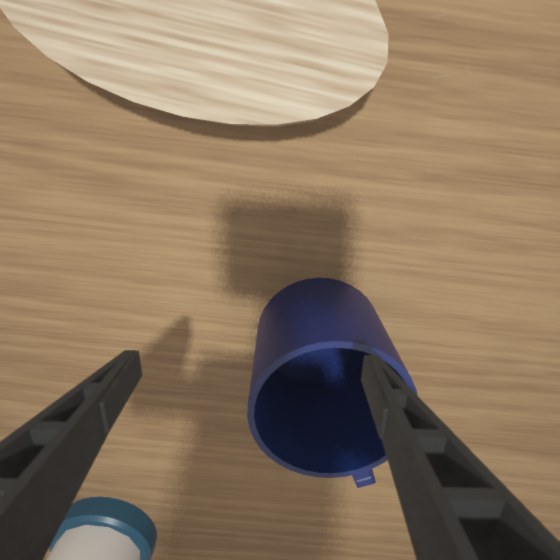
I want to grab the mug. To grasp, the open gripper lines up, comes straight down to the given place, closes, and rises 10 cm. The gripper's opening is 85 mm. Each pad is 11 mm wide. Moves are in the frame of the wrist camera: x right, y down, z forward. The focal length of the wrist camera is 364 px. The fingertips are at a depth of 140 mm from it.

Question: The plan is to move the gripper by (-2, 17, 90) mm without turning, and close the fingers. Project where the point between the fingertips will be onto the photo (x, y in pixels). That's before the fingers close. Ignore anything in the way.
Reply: (259, 359)

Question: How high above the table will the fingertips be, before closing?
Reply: 33 mm

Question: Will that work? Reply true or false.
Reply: true

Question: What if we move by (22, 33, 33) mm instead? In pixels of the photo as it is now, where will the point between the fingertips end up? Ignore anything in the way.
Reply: (304, 419)

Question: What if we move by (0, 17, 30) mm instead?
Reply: (256, 387)

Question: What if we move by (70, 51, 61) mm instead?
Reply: (386, 431)

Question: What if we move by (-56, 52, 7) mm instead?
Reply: (114, 489)
